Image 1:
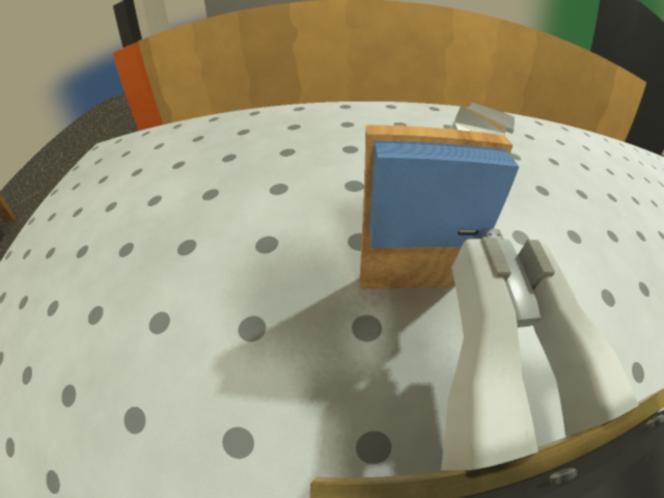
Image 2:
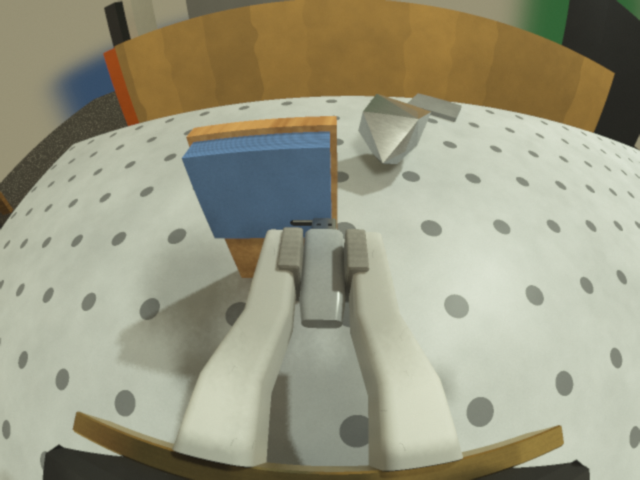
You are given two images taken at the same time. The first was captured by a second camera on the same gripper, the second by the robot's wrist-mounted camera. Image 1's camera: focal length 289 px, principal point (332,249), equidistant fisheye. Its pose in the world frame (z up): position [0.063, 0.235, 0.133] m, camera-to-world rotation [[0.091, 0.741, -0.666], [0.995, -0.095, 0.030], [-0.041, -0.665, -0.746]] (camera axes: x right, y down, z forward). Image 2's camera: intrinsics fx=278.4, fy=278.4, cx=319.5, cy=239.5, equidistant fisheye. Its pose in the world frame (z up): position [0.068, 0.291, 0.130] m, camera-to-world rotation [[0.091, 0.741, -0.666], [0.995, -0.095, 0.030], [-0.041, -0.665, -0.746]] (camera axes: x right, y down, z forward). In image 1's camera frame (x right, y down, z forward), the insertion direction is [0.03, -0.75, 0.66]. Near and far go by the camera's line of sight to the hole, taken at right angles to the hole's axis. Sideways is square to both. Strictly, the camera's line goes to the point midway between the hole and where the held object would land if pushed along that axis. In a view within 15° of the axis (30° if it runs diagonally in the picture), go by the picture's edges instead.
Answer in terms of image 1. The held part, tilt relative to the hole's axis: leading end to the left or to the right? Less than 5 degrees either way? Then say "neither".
neither

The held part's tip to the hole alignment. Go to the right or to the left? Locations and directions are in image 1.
Left

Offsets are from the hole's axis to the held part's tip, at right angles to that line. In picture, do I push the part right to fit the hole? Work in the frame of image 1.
No
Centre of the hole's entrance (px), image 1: (468,232)
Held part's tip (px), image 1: (490,230)
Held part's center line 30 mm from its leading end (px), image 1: (518,300)
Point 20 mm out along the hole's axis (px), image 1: (484,276)
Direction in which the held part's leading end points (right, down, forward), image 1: [0.03, -0.75, 0.66]
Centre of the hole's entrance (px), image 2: (302,222)
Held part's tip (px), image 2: (324,220)
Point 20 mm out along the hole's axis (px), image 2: (297,269)
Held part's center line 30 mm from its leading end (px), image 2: (322,297)
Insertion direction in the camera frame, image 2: [0.03, -0.75, 0.66]
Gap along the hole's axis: 0.001 m
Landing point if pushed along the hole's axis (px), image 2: (324,217)
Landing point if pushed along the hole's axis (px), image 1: (488,228)
